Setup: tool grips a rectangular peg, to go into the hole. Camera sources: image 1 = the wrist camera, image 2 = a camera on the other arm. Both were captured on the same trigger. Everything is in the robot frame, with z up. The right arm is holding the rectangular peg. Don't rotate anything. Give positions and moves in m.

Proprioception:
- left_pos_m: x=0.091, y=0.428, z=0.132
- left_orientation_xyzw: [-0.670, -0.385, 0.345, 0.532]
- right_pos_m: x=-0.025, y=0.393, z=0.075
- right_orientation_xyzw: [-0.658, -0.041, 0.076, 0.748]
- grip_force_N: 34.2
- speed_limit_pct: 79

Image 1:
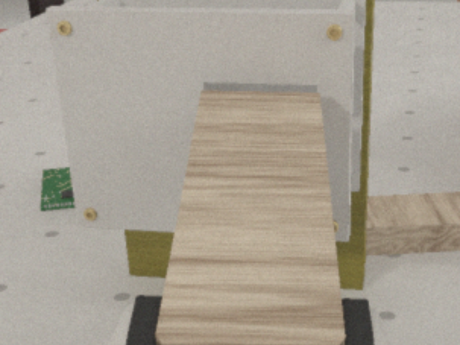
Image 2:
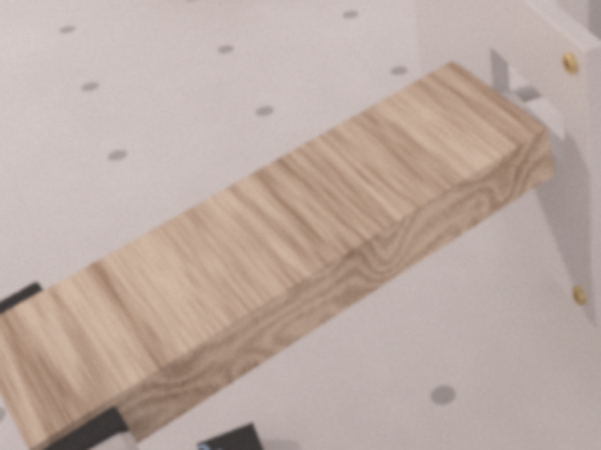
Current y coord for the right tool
0.393 m
